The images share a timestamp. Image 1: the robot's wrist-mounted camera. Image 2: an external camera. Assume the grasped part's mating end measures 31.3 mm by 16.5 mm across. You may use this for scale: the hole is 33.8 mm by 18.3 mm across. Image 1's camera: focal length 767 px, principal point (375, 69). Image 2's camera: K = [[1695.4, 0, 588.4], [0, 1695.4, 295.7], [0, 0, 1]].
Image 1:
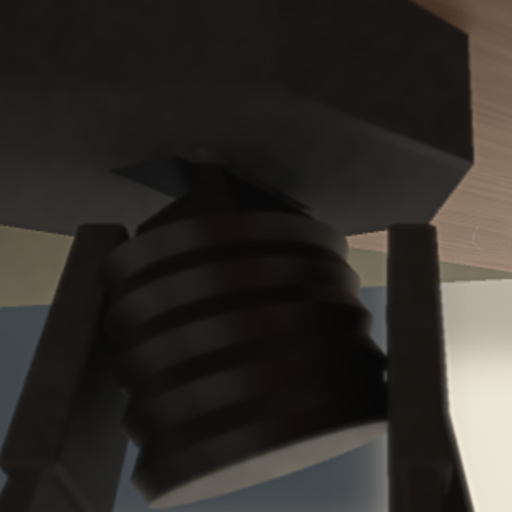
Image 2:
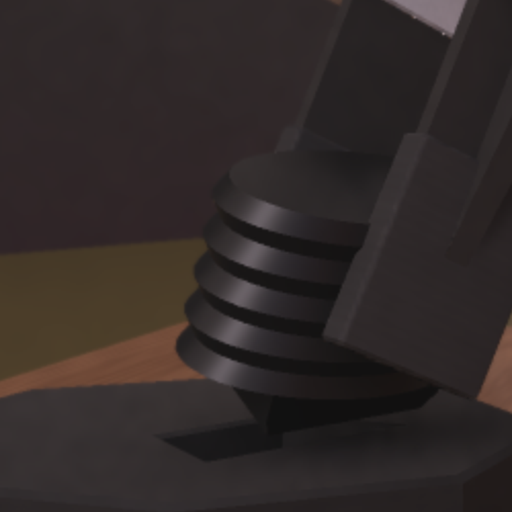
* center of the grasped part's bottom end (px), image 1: (224, 216)
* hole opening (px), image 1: (204, 188)
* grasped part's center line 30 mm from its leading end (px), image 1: (285, 449)
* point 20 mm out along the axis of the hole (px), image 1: (190, 334)
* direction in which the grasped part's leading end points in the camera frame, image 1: [-0.33, -0.82, 0.46]
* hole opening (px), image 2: (264, 432)
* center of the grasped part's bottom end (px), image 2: (312, 396)
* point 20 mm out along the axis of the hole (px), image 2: (263, 289)
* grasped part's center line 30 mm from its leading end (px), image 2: (366, 196)
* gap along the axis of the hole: 5.3 mm
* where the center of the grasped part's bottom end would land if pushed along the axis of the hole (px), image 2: (313, 434)
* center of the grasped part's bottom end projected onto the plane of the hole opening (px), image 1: (227, 178)
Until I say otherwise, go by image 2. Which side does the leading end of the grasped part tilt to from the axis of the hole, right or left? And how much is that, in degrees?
left, 14°
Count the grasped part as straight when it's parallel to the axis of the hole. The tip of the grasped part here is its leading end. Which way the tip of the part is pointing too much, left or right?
It points too much to the left.
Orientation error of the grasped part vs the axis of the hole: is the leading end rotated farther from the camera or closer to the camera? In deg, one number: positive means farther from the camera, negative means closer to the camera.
16
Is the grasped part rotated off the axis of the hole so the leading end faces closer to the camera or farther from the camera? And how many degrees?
farther, 16°
